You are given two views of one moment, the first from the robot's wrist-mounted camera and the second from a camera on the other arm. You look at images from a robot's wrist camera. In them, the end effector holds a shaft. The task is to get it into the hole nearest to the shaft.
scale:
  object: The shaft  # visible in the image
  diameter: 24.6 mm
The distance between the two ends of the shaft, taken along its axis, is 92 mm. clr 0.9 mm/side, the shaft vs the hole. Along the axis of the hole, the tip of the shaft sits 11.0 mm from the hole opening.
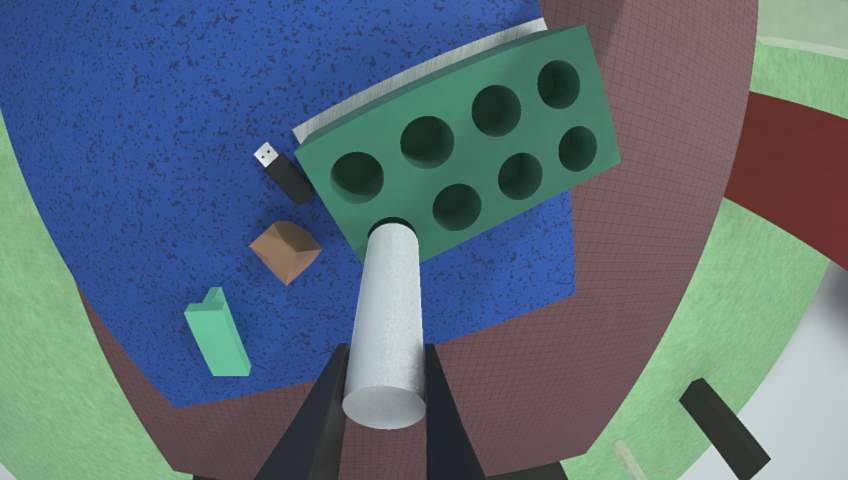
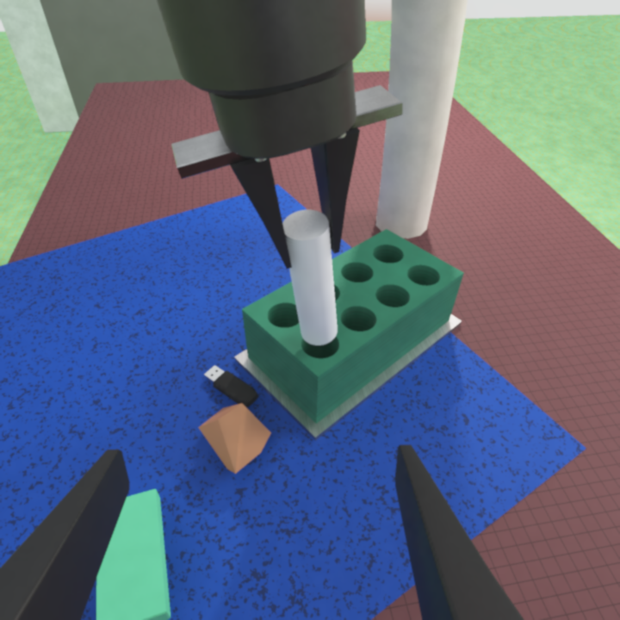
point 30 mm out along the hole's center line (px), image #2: [321, 312]
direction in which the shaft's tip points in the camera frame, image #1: [-0.04, -0.51, 0.86]
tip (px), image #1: [393, 245]
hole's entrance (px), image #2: [320, 343]
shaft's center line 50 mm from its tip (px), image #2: [312, 279]
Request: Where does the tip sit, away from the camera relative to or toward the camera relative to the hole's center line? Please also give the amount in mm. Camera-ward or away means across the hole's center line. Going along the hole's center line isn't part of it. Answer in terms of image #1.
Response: toward, 2.6 mm
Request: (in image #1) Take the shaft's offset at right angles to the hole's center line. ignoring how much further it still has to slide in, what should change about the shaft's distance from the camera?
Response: make it farther
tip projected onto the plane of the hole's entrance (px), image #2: [318, 341]
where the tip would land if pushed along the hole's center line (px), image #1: [391, 235]
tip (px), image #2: [319, 330]
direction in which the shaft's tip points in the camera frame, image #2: [0.09, 0.64, 0.77]
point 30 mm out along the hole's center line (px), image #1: [398, 269]
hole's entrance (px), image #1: [391, 240]
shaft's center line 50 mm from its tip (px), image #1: [388, 314]
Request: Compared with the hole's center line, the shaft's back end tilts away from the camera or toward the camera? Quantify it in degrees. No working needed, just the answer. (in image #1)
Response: away, 3°
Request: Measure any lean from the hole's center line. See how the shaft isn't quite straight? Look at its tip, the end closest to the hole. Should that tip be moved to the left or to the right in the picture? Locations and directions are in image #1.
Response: Left
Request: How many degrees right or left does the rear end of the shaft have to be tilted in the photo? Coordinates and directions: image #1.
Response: 8° right.
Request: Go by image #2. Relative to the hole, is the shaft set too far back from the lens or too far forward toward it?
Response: Too far back from the lens, 2.3 mm.
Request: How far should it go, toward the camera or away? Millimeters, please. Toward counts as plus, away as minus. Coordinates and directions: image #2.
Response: +2.3 mm
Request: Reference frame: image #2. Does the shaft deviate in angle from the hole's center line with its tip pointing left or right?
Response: right
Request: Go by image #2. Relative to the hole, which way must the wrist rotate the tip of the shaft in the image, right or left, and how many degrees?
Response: Left, 6 degrees
